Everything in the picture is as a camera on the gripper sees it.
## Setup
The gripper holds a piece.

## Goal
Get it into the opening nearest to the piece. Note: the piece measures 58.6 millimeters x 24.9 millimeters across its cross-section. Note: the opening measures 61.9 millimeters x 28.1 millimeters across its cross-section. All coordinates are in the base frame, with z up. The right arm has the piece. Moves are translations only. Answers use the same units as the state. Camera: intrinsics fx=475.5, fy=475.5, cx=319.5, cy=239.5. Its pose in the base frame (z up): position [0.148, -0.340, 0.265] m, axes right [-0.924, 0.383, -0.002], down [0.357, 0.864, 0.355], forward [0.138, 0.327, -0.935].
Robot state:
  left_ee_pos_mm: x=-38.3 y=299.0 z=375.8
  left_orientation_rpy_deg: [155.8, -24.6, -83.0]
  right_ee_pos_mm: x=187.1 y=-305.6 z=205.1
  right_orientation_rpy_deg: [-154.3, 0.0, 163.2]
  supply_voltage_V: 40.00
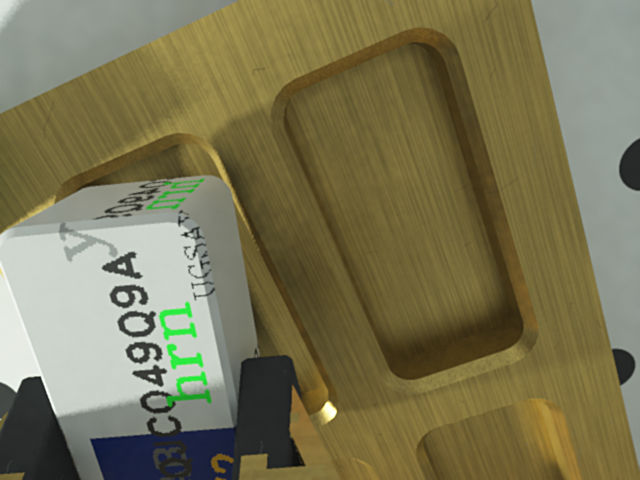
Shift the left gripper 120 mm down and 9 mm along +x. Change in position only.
x=9.0 y=0.0 z=-120.0
